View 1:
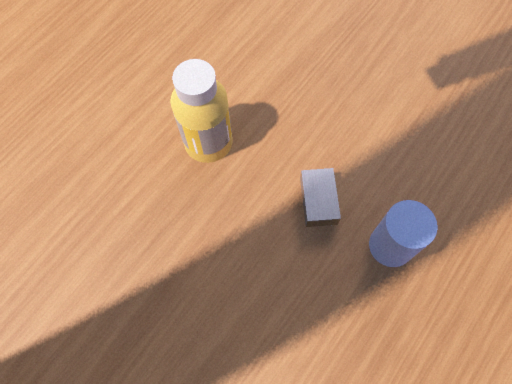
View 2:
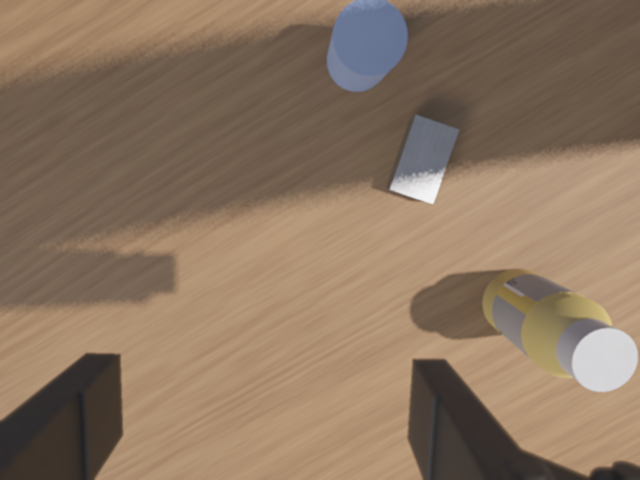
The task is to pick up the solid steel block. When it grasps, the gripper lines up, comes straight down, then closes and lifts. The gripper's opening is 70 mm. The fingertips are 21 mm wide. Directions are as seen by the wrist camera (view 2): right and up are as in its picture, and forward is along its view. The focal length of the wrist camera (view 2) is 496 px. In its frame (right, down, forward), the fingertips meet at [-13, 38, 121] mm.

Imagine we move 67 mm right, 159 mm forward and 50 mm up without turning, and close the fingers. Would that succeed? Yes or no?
No
